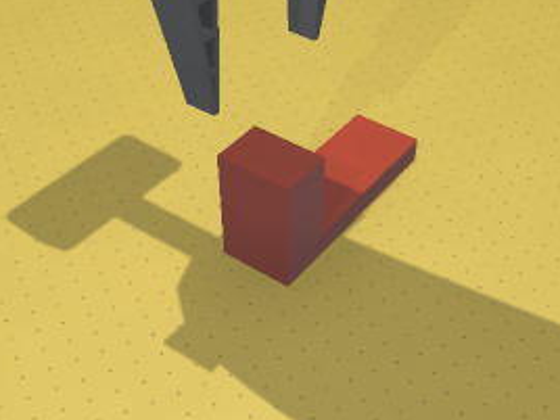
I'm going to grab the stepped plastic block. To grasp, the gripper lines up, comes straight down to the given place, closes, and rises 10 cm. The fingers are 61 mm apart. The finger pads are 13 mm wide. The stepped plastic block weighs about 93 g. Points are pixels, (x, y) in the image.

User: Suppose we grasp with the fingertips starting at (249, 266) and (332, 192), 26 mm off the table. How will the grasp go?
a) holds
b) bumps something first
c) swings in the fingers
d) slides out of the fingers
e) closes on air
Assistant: a
